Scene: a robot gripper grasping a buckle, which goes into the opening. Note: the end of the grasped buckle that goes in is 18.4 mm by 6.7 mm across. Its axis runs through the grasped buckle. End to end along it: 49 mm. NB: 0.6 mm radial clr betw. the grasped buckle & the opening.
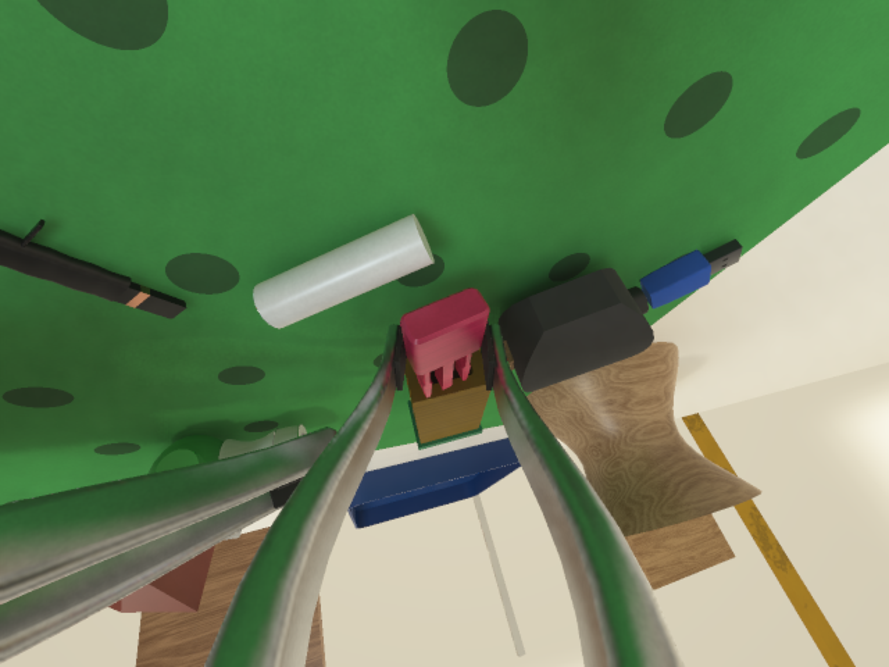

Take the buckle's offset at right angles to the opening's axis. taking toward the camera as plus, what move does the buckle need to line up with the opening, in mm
-4.8 mm
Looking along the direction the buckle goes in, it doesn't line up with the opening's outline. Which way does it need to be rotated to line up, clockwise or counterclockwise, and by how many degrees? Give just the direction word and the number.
clockwise 11
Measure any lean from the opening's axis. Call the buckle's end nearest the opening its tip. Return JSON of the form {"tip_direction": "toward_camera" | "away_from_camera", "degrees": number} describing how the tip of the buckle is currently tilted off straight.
{"tip_direction": "away_from_camera", "degrees": 2}
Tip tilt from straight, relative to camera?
2° away from the camera.
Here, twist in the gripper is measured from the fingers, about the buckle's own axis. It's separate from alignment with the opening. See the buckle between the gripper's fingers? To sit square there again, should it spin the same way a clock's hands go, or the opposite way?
It should spin the same way as a clock's hands, by 26°.
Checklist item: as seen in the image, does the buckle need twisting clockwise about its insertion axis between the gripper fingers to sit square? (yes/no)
Yes
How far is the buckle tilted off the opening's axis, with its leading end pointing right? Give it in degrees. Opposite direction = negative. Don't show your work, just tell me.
-1
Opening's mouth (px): [446, 370]
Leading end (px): [443, 380]
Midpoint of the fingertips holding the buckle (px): [444, 334]
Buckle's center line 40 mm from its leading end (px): [444, 329]
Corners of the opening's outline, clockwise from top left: [418, 367], [468, 355], [474, 374], [423, 386]
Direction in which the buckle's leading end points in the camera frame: [-0.02, 0.46, 0.89]
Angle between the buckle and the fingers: 64 degrees
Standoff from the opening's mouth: 1.9 mm
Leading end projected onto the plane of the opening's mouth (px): [443, 382]
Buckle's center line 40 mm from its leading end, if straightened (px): [443, 325]
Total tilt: 2 degrees
